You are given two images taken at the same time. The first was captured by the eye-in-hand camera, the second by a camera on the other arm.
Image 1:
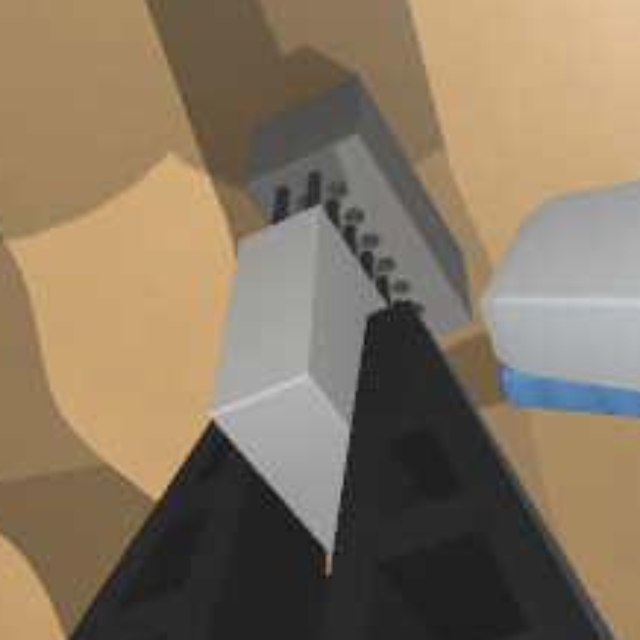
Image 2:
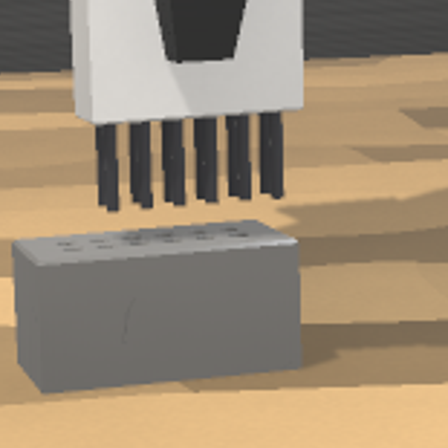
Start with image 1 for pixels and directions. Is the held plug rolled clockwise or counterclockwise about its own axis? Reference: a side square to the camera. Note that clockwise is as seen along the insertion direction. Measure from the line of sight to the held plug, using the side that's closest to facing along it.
Counterclockwise
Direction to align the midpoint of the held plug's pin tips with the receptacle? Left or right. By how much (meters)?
0.0021 m right
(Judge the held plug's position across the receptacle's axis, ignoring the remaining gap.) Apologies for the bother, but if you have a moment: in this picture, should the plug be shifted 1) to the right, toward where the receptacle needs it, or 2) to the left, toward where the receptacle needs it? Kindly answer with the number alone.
1
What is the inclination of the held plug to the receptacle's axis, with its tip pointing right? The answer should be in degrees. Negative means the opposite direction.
0
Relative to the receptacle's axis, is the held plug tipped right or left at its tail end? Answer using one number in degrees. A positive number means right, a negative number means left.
0
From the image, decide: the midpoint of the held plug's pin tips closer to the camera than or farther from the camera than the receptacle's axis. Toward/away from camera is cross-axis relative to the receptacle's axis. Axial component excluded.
Closer
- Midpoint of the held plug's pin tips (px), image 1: (342, 250)
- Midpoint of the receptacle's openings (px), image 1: (363, 259)
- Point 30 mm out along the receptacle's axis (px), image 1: (363, 483)
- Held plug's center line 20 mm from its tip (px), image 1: (338, 390)
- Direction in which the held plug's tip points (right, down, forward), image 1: [0.00, -0.55, 0.84]
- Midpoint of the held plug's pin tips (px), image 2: (191, 201)
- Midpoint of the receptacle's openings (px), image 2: (152, 239)
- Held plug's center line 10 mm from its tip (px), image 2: (188, 105)
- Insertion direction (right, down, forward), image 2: [0.05, 0.98, 0.19]
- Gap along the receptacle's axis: 0.0036 m
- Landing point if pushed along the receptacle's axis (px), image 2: (192, 235)
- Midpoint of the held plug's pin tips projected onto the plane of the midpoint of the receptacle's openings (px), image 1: (343, 230)
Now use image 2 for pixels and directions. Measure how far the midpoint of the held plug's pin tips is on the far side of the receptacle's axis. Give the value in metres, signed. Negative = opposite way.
0.0012
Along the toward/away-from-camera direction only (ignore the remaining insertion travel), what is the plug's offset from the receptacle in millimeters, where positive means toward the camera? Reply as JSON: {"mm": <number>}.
{"mm": -1.2}
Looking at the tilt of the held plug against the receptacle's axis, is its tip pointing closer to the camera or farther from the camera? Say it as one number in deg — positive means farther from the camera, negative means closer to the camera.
0
